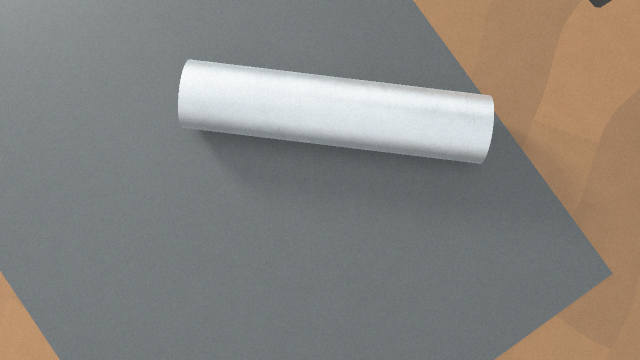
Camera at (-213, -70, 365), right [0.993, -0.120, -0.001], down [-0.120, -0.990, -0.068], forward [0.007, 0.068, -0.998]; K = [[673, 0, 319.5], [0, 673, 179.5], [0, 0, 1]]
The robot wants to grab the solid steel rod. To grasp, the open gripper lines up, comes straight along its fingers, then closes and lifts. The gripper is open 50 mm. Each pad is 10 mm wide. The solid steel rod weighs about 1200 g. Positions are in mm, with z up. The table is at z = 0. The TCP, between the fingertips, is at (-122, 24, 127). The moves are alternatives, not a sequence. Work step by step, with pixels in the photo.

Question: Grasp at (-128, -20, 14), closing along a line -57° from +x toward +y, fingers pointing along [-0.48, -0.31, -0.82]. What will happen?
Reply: Open fingertips: (440, 74) and (501, 147)
Their height above the table: 14 mm
Way in: clear.
The fingers overlap it by 17 mm from their tips.
They meet a corner or a slope.
That's too steep for friction to hold.
Answer: It slips out as the fingers close.

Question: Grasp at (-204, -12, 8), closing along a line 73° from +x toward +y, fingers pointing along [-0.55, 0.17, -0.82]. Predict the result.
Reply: Open fingertips: (317, 162) and (333, 70)
Their height above the table: 8 mm
Way in: clear.
The fingers overlap it by 36 mm from their tips.
Width at the pads: 35 mm
Once gripped, the pads press on it head-on.
Weight: about 1200 g
Center of mass: (335, 111)
The pads can hold that.
Answer: It's held firmly, and lifts cleanly.

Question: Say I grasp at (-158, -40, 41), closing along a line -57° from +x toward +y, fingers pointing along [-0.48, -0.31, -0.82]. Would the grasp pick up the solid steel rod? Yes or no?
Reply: Open fingertips: (393, 111) and (460, 190)
Their height above the table: 41 mm
Way in: clear.
Between the pads: nothing. They close 3 mm short of it.
Answer: No
